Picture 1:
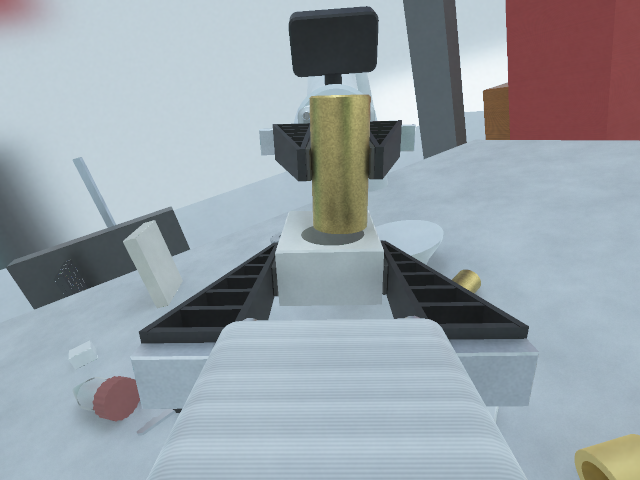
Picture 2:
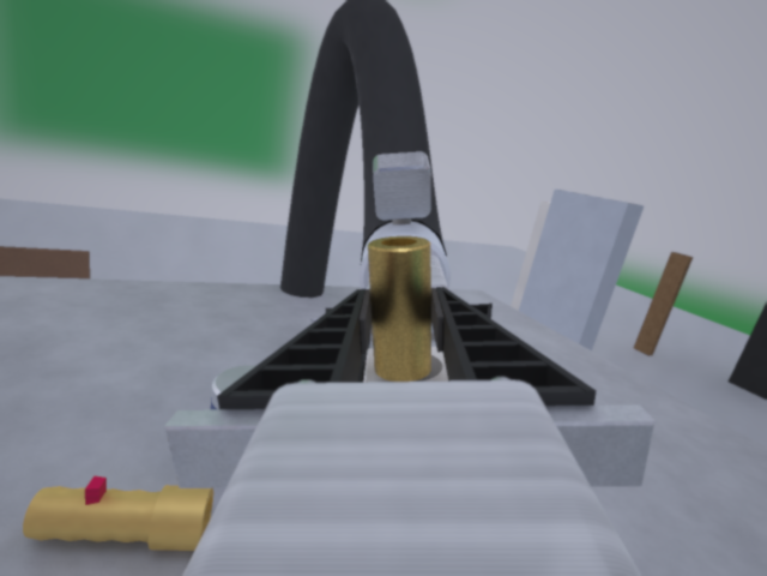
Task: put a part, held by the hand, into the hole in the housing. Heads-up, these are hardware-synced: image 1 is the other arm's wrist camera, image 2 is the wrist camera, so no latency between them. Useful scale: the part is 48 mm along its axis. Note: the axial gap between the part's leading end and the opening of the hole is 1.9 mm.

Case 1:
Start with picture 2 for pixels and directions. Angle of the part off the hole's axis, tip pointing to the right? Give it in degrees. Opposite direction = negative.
0
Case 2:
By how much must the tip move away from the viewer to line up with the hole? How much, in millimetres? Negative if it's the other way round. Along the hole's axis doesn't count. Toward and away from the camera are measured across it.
4.8
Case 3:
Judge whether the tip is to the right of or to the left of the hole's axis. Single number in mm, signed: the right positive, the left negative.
-3.0
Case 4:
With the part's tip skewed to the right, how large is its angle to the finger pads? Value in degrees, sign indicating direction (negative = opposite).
0
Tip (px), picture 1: [340, 224]
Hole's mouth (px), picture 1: [332, 233]
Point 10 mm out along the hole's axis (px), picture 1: [332, 209]
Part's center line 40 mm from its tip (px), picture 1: [339, 120]
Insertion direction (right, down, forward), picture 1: [0.03, 0.92, 0.39]
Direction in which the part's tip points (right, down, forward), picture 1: [0.02, 0.93, 0.38]
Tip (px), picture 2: [402, 367]
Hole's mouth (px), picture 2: [410, 365]
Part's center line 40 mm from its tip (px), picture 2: [399, 265]
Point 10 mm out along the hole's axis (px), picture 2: [410, 342]
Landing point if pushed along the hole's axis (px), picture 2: [403, 371]
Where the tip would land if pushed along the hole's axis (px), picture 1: [340, 229]
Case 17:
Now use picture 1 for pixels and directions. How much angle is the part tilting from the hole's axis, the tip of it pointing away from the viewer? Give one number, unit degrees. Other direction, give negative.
0
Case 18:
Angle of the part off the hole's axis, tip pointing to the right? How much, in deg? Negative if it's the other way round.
0
